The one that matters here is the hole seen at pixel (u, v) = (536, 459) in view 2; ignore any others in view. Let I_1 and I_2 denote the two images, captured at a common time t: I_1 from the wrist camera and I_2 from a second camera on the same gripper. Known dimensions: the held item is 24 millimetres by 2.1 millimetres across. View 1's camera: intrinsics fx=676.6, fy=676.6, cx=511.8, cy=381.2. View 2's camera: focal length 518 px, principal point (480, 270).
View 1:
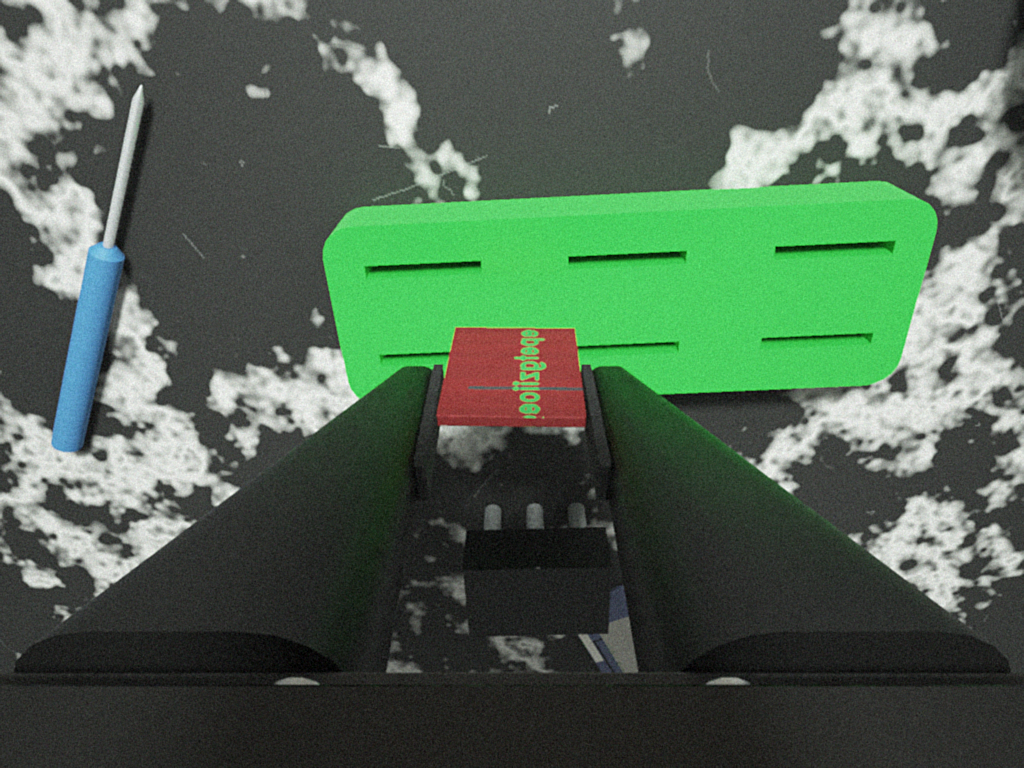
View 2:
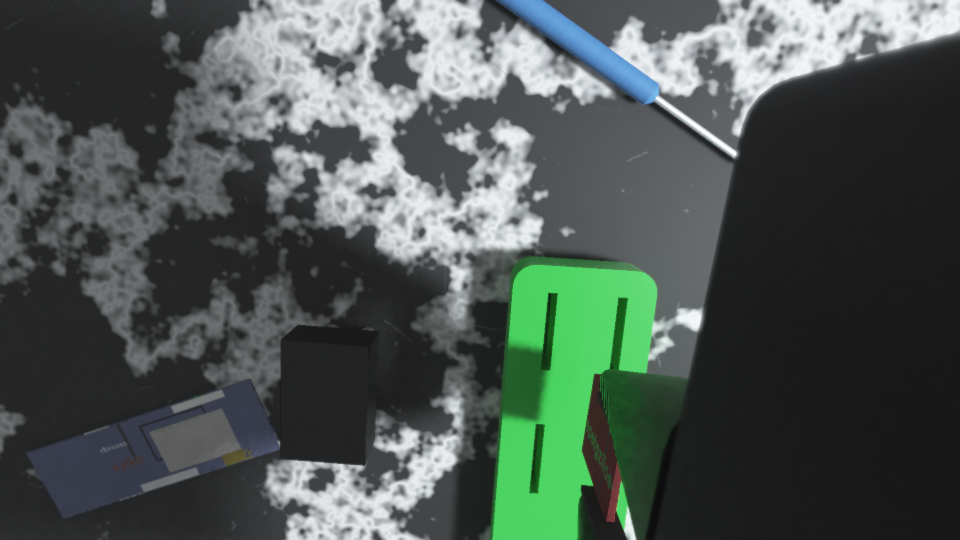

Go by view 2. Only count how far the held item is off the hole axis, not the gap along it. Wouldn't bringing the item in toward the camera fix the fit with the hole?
No
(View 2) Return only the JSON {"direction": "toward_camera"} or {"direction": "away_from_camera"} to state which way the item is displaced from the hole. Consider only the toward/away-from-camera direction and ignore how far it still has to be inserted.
{"direction": "toward_camera"}
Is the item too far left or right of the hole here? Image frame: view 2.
right
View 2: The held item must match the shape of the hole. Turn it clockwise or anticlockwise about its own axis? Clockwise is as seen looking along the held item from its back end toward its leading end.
Anticlockwise
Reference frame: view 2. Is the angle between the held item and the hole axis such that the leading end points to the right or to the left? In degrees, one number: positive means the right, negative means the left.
0
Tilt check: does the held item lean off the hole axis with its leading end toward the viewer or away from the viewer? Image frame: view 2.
Away
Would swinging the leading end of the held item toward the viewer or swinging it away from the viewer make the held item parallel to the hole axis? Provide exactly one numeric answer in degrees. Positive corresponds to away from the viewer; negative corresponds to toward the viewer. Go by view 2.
-2
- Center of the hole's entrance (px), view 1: (623, 349)
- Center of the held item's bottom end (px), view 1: (515, 331)
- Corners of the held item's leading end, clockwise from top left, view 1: (455, 326), (575, 327), (574, 337), (455, 335)
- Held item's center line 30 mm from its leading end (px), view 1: (511, 414)
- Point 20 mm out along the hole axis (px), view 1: (638, 395)
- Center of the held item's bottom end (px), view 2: (591, 412)
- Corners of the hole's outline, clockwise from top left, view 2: (535, 423), (545, 424), (538, 493), (529, 493)
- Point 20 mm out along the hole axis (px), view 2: (544, 498)
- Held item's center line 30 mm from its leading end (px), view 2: (616, 470)
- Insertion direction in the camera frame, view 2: [0.01, -0.20, 0.98]
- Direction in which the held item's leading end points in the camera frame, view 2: [0.02, -0.18, 0.98]
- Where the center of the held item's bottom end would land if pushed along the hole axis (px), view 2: (582, 392)
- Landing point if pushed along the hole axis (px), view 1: (514, 304)
